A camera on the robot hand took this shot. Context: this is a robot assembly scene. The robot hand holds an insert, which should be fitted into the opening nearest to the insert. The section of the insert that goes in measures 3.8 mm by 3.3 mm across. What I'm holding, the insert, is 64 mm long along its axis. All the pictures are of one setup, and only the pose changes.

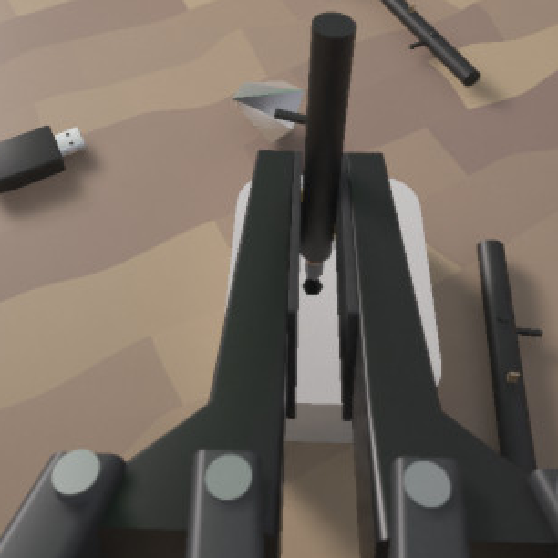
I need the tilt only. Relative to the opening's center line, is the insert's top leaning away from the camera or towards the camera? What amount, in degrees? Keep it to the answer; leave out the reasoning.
0°

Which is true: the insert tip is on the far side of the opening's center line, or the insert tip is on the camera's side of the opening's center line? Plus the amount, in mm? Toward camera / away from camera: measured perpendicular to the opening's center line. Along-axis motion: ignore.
1.3 mm to the camera's side

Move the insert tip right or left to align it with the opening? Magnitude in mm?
0.1 mm left
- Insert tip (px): (313, 272)
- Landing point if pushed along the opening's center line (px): (312, 292)

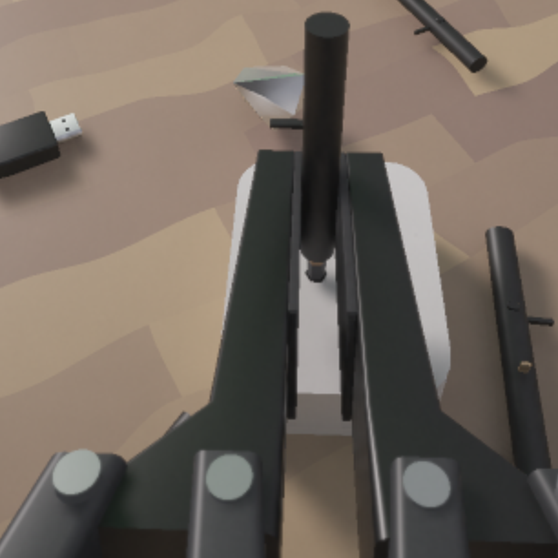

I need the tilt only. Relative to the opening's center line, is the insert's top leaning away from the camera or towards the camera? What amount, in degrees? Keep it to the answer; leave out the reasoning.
0°

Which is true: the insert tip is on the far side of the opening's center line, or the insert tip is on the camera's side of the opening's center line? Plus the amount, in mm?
0.0 mm

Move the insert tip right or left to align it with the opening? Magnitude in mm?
0.0 mm
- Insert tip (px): (316, 272)
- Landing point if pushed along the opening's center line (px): (316, 273)

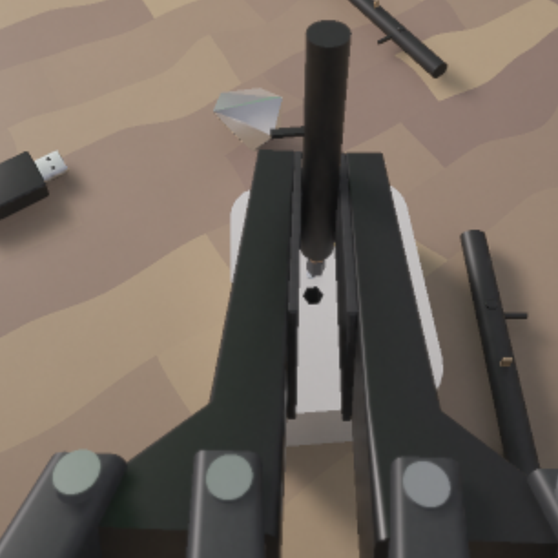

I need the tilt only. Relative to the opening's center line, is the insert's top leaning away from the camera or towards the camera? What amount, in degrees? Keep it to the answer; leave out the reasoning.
0°

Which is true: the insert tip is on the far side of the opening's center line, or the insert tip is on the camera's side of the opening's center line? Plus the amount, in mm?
1.7 mm to the camera's side

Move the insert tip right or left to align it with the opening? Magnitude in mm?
0.3 mm left
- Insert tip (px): (315, 269)
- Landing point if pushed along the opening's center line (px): (313, 302)

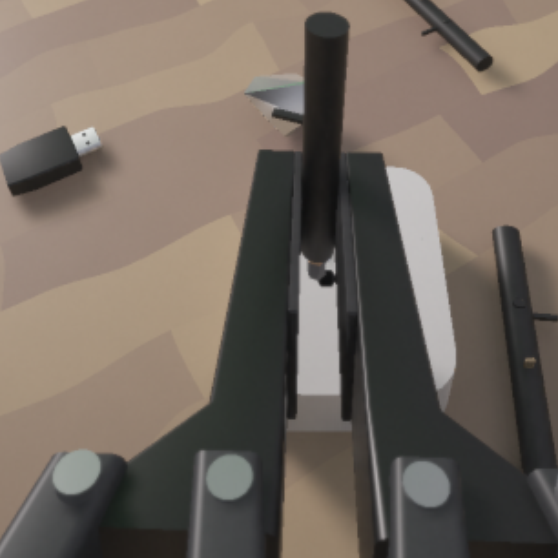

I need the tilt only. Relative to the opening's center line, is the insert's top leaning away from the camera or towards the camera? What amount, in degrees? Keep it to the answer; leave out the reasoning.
1° away

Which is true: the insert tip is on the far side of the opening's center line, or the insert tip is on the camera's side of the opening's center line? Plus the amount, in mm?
2.9 mm to the camera's side

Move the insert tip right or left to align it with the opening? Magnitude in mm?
2.1 mm right
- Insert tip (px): (316, 272)
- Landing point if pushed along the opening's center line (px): (317, 291)

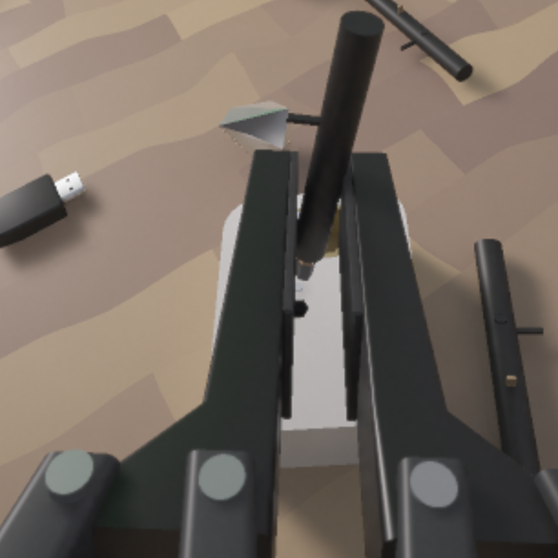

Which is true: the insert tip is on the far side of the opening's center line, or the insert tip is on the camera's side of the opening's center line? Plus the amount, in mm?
1.0 mm to the far side

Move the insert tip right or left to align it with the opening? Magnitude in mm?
2.8 mm left
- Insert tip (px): (303, 273)
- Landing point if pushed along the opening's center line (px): (309, 300)

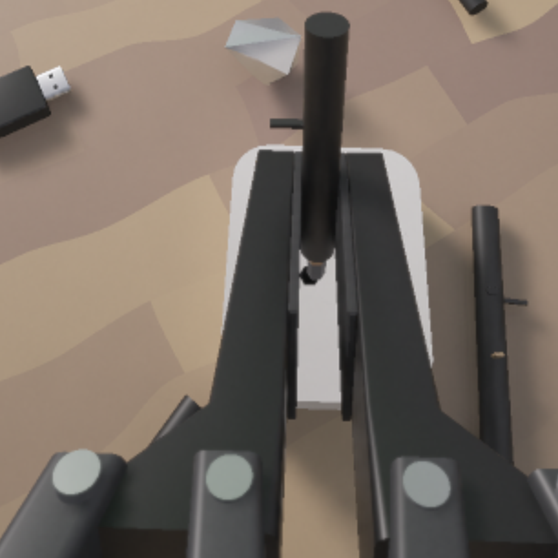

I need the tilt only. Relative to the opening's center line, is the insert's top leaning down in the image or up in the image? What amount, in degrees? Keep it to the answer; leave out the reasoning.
18° up

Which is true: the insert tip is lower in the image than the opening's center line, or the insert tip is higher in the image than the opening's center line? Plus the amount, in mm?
1.2 mm lower

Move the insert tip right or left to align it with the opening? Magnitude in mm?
0.9 mm left
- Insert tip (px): (316, 272)
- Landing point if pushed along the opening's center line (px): (313, 281)

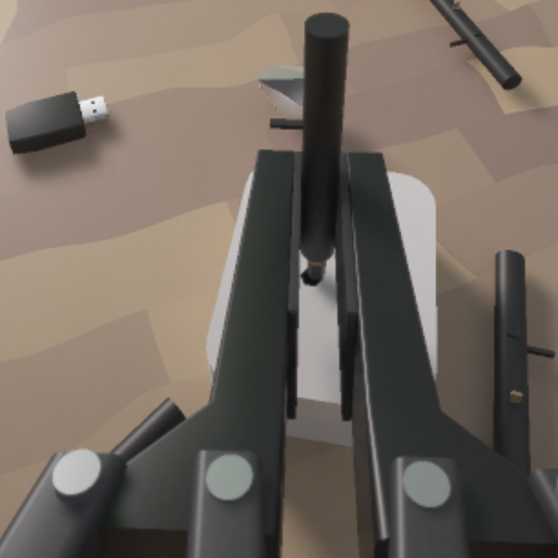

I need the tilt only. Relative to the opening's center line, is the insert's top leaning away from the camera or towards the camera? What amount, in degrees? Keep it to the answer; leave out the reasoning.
0°

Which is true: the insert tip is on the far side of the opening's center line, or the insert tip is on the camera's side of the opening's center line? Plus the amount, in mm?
0.7 mm to the far side

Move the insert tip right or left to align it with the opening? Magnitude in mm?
0.9 mm left
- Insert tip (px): (316, 272)
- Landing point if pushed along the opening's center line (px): (316, 274)
